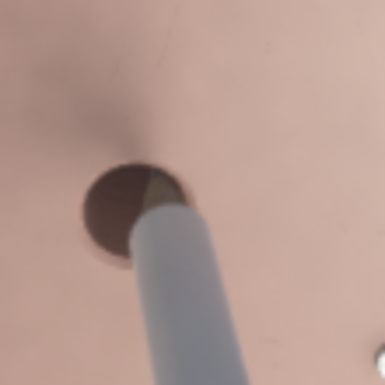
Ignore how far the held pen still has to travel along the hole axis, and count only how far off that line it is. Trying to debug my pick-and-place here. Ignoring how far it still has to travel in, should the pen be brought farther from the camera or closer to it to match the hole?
Farther

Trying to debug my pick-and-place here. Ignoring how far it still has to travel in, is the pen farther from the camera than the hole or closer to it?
Closer

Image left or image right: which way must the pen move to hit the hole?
Image left

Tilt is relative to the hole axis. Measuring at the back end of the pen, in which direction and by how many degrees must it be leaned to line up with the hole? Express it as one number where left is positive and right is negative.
+3°
